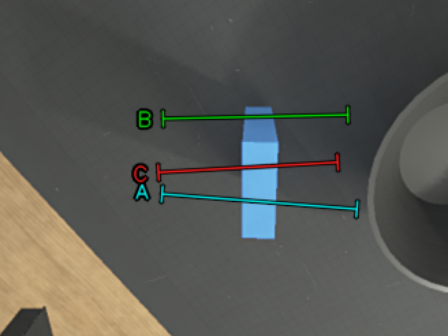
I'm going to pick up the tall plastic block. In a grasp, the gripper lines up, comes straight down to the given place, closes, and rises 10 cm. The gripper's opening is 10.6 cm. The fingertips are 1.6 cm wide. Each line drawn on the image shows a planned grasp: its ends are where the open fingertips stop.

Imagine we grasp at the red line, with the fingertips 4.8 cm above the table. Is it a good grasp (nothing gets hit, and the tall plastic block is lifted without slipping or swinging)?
Yes.
